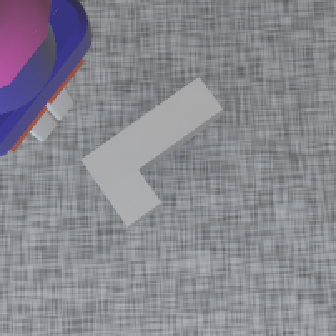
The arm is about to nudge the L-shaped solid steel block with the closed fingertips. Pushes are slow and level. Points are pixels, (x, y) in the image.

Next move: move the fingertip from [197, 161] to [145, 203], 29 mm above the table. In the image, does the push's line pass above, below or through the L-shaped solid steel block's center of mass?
Below it

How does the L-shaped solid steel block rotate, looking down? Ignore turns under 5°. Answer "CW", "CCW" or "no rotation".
CW
